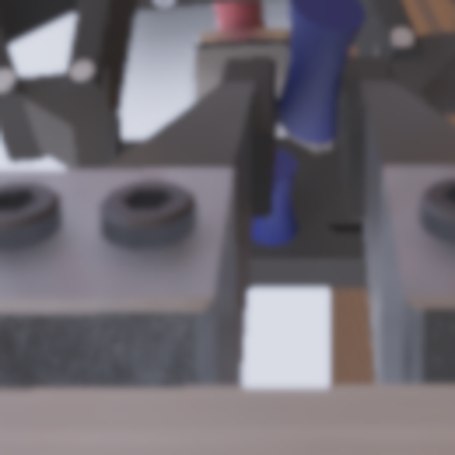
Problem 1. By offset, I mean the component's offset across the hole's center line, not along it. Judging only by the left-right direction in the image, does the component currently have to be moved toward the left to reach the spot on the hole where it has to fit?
No
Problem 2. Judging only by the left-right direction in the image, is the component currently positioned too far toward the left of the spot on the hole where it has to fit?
Yes
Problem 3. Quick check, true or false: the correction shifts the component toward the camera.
False
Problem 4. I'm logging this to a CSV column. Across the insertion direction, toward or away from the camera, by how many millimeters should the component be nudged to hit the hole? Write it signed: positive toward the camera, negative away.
-7.3
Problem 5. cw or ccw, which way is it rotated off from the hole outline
cw
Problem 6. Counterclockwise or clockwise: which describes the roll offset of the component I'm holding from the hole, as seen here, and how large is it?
Clockwise, 30.7°.
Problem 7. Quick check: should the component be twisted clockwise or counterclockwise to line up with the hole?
counterclockwise
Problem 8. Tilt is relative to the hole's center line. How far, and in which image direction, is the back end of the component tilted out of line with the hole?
4.8° to the right
